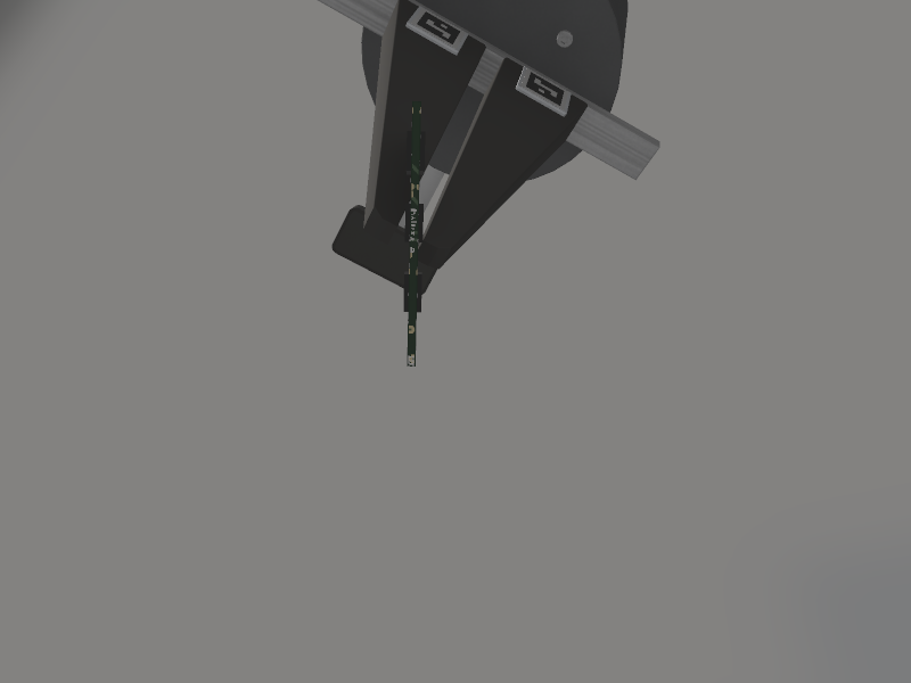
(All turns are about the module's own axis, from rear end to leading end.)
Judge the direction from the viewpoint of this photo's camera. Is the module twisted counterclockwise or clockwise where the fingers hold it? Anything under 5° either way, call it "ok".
counterclockwise
